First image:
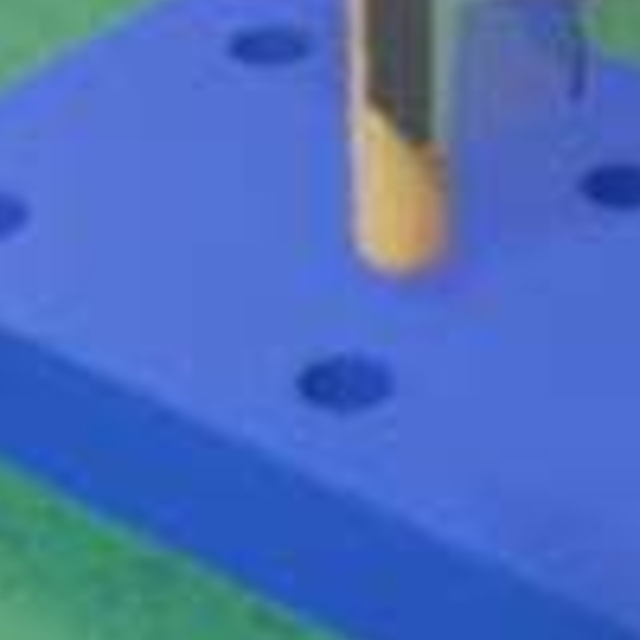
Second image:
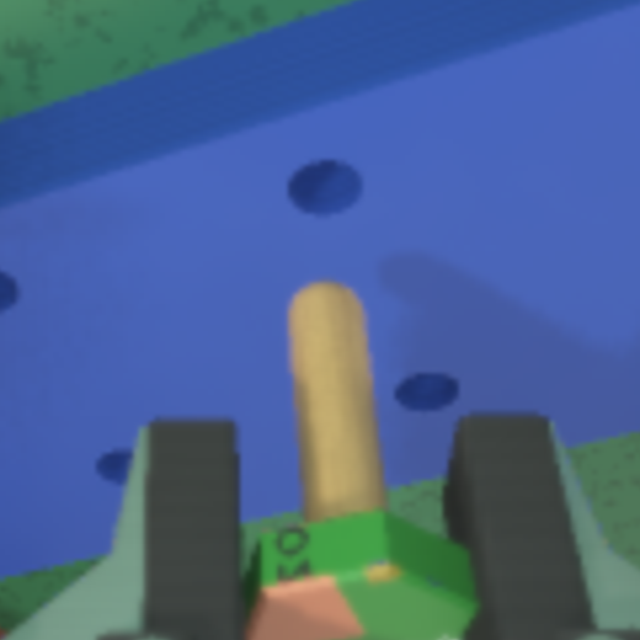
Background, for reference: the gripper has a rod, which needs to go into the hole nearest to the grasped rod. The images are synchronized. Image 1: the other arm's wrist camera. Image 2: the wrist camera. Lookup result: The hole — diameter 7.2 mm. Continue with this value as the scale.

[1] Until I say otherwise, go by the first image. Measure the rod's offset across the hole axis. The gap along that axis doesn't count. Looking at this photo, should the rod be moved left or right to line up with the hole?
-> It should be moved left.

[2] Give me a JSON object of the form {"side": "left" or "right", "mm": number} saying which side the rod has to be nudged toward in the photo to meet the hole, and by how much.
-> {"side": "left", "mm": 4.4}

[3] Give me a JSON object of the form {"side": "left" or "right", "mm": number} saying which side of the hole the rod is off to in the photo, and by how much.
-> {"side": "right", "mm": 4.4}

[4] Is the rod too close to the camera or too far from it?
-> Too far
